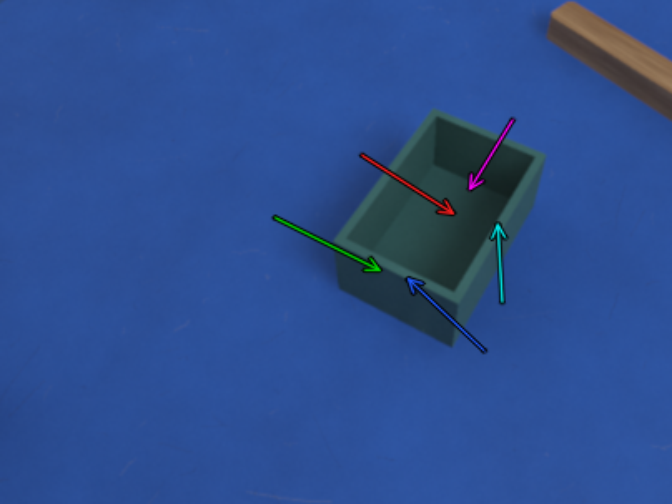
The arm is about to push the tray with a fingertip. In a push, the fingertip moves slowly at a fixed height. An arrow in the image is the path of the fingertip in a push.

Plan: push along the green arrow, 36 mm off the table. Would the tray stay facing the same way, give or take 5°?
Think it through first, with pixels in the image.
The push goes from [274, 217] to [379, 270].
In the image, it goes mostly right.
The center of mass is at [441, 227]. Projected to the push's height, it's at [444, 202].
The push's line passes below the center of mass.
Pushing right, below the center of mass, turns it counterclockwise.
Answer: No.
